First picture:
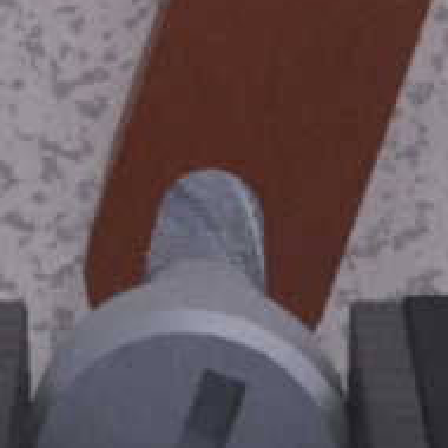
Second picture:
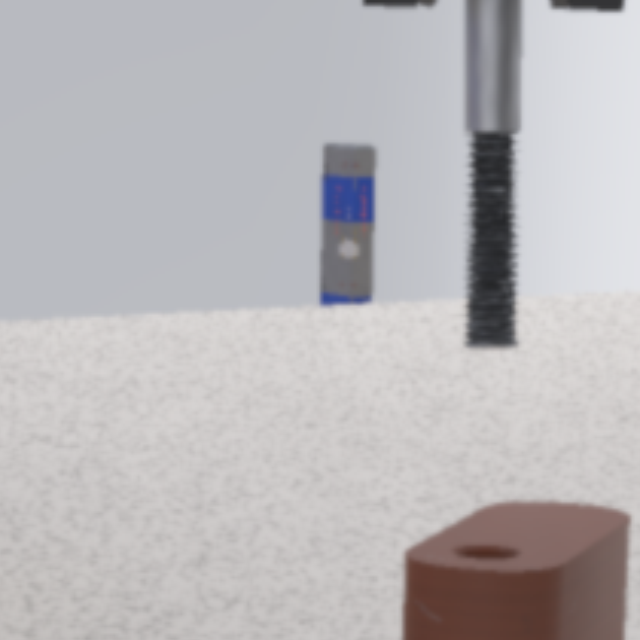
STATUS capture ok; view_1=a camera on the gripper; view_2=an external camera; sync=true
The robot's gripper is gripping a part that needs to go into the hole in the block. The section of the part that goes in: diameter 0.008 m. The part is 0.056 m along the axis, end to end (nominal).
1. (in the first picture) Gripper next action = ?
Shift the part 9.2 mm down in the image. Then slide it straight in.
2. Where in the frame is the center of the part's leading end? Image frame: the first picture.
(209, 220)
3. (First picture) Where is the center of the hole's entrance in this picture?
(206, 252)
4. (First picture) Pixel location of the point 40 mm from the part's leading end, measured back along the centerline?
(195, 379)
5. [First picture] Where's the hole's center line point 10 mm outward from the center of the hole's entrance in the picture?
(207, 281)
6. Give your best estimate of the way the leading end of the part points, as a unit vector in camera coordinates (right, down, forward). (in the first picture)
[0.03, 0.00, 1.00]
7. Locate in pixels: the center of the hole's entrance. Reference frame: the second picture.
(486, 552)
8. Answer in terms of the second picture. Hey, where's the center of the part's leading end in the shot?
(491, 346)
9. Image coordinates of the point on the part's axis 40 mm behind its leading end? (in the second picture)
(493, 50)
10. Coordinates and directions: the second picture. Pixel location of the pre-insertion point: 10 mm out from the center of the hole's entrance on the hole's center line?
(488, 480)
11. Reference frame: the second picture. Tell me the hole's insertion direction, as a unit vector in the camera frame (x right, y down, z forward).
[-0.02, 0.98, 0.22]
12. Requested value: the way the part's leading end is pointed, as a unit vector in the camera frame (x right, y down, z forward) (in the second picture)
[0.01, 0.98, 0.20]
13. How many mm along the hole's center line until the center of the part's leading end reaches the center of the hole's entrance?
27.1 mm
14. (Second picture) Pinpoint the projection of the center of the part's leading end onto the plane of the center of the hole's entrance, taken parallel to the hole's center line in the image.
(484, 539)
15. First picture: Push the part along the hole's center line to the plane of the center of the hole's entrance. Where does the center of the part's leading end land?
(207, 151)
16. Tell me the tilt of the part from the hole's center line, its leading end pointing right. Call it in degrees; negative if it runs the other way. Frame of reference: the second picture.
2
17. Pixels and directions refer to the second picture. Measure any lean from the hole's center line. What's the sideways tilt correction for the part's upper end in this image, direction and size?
Right, 2°
